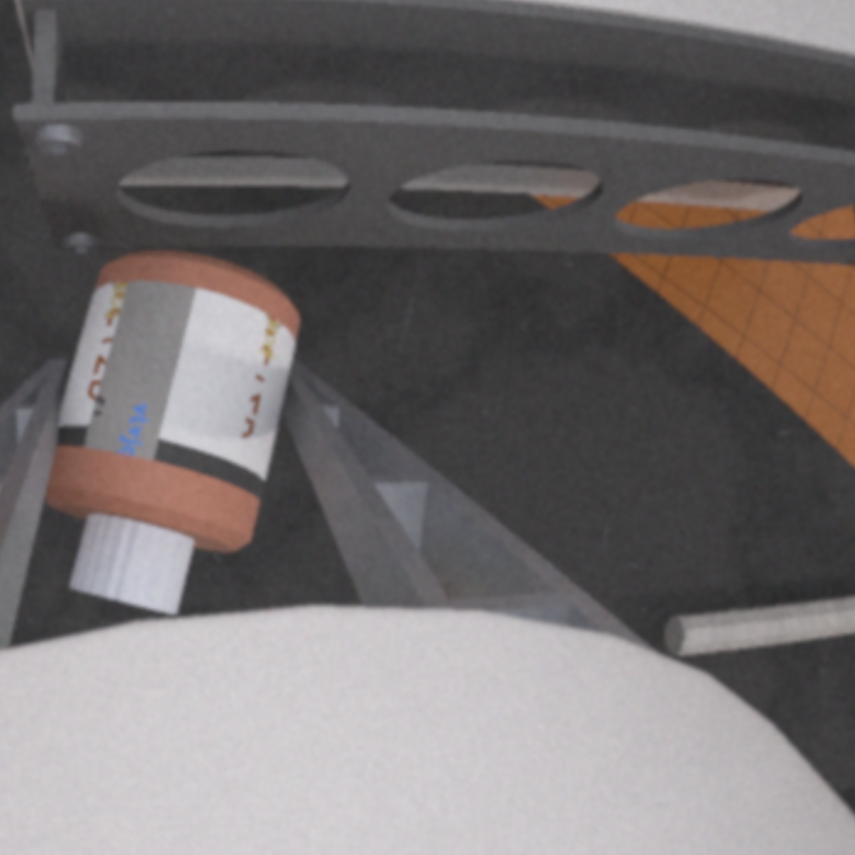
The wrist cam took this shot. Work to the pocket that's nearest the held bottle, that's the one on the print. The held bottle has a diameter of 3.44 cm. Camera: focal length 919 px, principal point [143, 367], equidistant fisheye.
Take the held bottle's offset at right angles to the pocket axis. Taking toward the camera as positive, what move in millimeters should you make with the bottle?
6.4 mm
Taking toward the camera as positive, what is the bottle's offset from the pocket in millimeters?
-6.4 mm
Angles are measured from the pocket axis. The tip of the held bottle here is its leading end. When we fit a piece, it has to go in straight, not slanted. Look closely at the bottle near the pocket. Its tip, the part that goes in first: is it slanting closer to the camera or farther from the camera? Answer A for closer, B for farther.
B
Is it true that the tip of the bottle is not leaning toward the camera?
Yes
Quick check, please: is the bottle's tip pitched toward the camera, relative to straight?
No
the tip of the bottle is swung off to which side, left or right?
right
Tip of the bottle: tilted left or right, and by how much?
Right by 14°
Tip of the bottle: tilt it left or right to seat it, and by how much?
Left by 14°
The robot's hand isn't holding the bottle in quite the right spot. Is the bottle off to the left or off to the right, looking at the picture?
It's off to the left.
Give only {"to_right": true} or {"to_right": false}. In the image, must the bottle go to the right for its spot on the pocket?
{"to_right": true}
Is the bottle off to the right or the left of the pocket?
It's off to the left.
